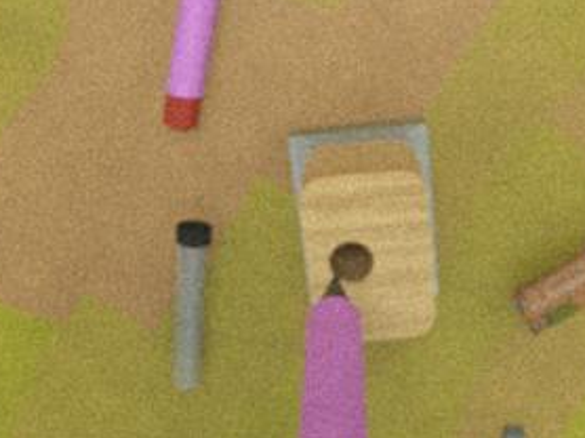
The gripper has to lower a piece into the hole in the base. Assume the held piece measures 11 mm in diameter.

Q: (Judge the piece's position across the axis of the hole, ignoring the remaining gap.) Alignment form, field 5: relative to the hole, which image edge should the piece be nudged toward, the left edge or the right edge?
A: Right edge

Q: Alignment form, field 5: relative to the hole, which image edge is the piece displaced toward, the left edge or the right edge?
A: Left edge

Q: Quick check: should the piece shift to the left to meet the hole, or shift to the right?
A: It should shift to the right.

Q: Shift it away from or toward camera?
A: Away
